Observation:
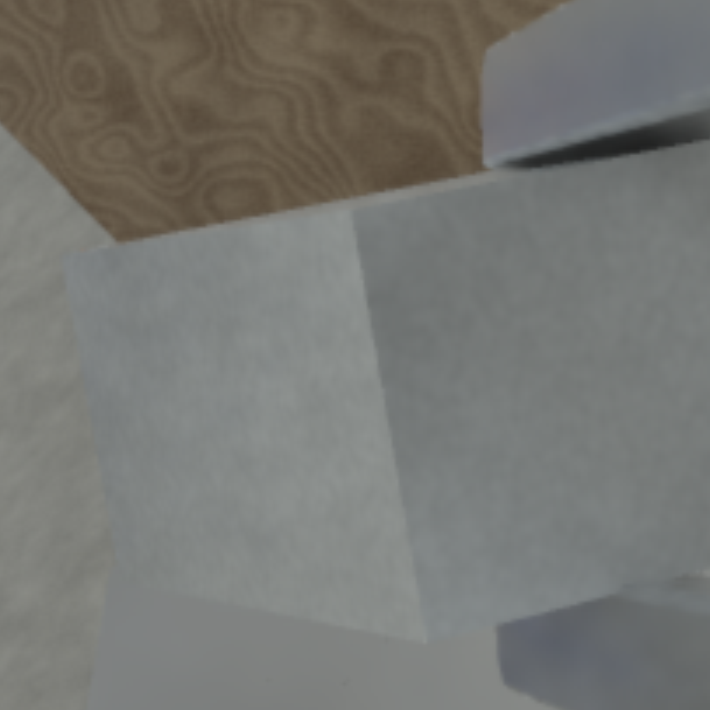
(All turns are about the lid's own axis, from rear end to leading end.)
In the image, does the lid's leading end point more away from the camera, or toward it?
Away
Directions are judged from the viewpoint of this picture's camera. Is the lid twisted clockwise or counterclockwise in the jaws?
Counterclockwise
